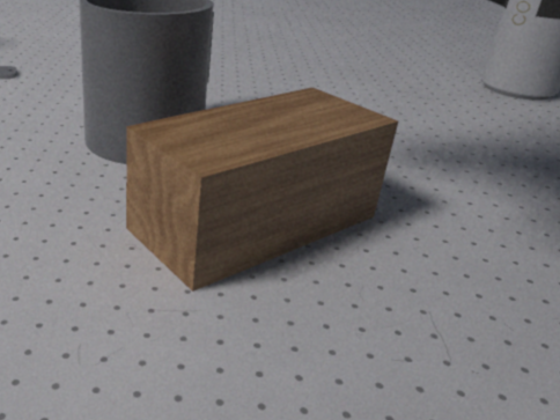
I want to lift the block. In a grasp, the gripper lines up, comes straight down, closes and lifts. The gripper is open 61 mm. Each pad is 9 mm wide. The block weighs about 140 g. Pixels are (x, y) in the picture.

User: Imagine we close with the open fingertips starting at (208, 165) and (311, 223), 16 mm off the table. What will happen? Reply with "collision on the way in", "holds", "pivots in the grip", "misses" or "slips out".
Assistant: holds
